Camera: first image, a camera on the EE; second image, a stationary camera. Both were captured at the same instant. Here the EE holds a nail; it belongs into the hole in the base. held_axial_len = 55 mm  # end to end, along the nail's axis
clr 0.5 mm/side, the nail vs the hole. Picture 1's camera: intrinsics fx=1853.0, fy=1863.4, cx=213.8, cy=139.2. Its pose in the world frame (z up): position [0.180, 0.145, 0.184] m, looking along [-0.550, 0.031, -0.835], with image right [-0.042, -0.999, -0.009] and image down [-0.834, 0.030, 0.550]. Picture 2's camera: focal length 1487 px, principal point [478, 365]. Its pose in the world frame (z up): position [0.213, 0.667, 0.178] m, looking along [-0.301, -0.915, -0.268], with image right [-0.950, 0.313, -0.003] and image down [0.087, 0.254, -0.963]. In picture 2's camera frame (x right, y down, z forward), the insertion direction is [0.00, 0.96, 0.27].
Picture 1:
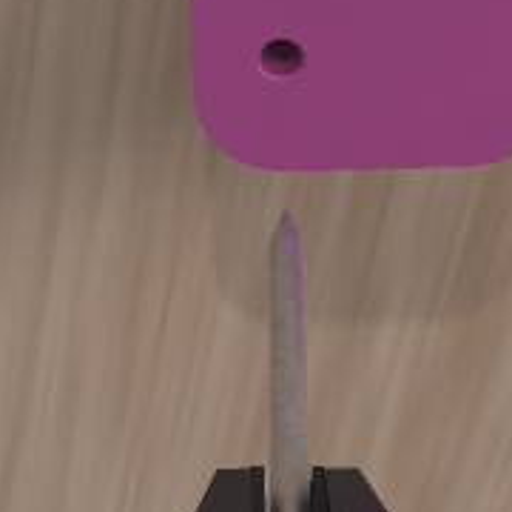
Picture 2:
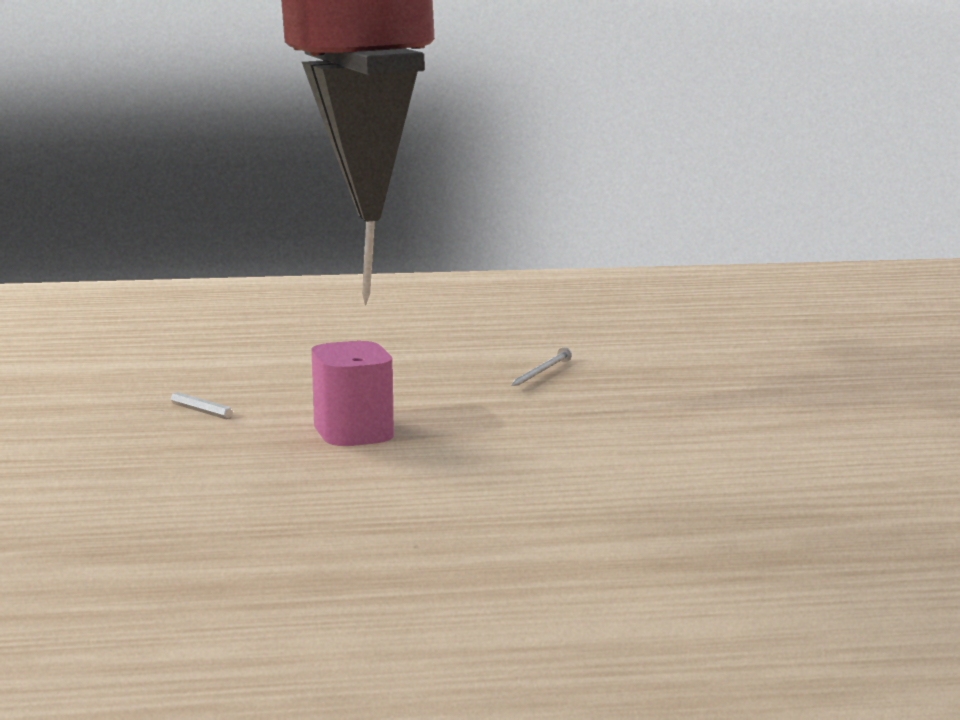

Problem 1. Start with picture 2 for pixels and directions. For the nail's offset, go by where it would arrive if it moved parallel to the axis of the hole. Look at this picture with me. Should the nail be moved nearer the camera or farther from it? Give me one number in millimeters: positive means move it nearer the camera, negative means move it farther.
+0.7 mm

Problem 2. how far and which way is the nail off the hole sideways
3.2 mm right

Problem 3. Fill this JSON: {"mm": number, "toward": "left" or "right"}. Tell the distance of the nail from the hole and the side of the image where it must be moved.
{"mm": 3.2, "toward": "left"}

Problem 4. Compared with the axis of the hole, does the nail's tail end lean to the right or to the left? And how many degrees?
5 deg right
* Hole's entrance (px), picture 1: [280, 59]
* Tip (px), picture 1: [286, 212]
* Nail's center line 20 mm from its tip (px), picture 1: [288, 375]
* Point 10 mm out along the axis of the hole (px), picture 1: [283, 116]
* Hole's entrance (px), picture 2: [358, 359]
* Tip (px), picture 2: [365, 305]
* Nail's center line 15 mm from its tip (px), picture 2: [367, 265]
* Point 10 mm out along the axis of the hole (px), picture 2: [357, 333]
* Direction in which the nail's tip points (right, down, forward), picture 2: [-0.08, 0.96, 0.26]
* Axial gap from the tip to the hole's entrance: 20.5 mm
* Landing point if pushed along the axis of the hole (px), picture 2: [366, 358]
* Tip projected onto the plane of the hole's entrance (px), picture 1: [281, 88]

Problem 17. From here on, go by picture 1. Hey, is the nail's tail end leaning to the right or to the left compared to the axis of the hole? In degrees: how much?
1 deg left
